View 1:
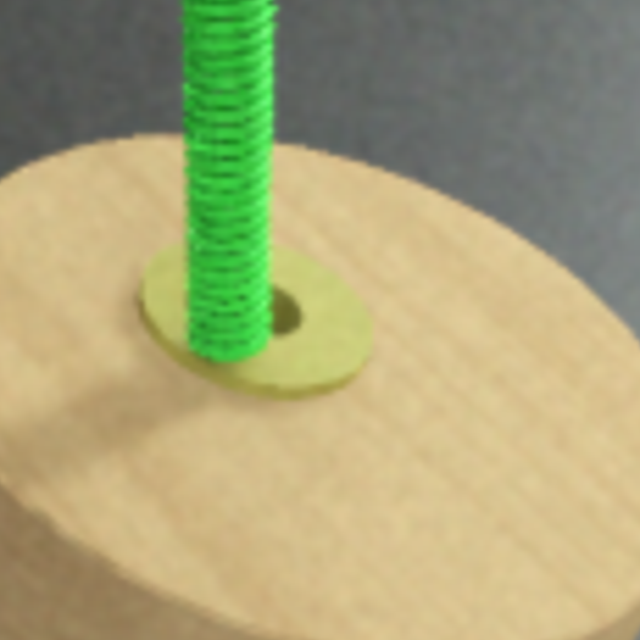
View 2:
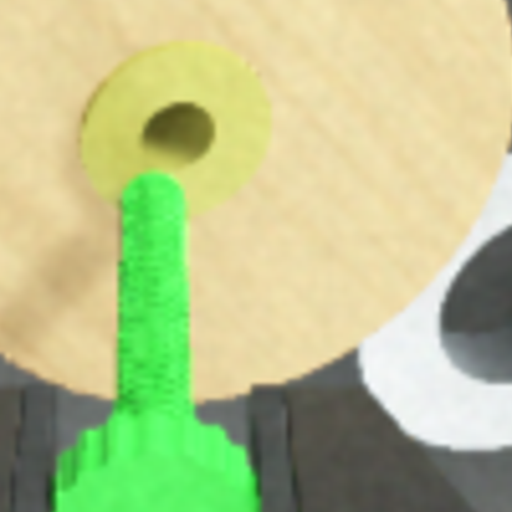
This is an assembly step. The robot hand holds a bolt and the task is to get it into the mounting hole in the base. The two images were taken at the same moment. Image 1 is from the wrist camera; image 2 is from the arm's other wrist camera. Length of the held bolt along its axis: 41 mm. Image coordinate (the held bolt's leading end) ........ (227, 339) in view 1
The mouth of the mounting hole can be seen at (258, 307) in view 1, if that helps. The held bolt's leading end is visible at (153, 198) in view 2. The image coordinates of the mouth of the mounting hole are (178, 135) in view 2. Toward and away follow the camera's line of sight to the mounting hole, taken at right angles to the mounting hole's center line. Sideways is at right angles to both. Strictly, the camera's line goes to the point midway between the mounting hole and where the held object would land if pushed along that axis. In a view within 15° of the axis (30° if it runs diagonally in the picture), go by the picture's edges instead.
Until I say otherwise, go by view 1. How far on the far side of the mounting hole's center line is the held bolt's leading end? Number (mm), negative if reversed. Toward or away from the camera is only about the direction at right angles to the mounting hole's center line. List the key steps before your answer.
View 1: tip at (227, 339), mounting hole at (258, 307)
View 2: tip at (153, 198), mounting hole at (178, 135)
Let g be the gap along the axis, d the offset away from view 1's camera, and s the offset to the right in view 1
s ≈ -1.4 mm
In view 1 it looks -2.8 mm out along the axis: 0.82 g + 0.57 d = -2.8
In view 2 it looks 3.9 mm out along the axis: 0.56 g - 0.69 d + 0.46 s = 3.9
Solving: g = 0.7 mm, d = -6.0 mm
Answer: -6.0
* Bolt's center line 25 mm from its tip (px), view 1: (227, 20)
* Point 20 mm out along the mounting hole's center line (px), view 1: (332, 76)
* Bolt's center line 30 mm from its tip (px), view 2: (153, 424)
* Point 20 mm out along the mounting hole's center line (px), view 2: (243, 265)
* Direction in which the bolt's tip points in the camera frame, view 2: [0.00, -0.35, 0.94]
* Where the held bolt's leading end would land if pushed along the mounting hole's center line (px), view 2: (151, 193)
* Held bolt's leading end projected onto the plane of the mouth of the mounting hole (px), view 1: (225, 347)

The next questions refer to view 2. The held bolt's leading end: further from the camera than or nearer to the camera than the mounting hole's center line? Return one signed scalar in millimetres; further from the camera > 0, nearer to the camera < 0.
4.3

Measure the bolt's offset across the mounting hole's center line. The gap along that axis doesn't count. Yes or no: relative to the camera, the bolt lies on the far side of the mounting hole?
Yes
